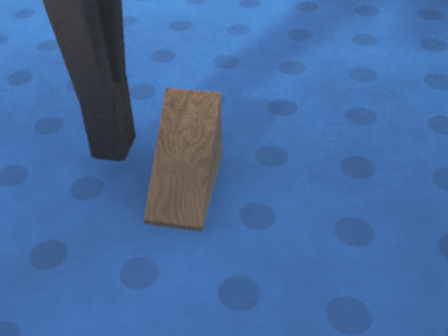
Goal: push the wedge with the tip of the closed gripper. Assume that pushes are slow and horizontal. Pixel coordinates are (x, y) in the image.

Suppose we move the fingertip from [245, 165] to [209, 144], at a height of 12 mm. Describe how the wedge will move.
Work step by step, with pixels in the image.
In the image, it goes mostly left.
The center of mass is at [187, 155]. Projected to the push's height, it's at [188, 159].
The push's line passes above the center of mass.
Pushing left, above the center of mass, turns it counterclockwise.
Answer: It slides, and turns counterclockwise by about 15° (seen from above).
